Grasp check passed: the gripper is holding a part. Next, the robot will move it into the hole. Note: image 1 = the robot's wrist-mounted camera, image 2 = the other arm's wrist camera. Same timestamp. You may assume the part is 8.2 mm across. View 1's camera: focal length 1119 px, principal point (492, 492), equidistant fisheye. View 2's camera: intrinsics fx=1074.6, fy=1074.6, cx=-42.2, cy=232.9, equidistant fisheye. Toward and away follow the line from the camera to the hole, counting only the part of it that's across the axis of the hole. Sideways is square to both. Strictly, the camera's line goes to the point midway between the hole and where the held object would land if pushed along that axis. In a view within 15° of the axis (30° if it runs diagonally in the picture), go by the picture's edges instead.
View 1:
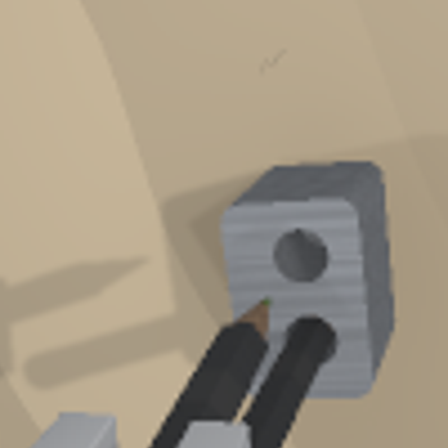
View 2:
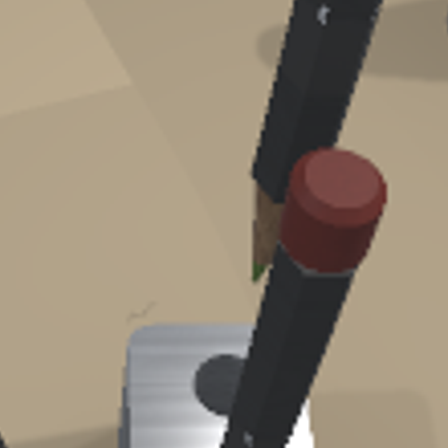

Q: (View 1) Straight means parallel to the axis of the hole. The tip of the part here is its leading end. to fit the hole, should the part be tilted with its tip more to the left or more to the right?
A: right
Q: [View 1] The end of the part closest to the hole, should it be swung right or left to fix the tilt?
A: It should be swung right.
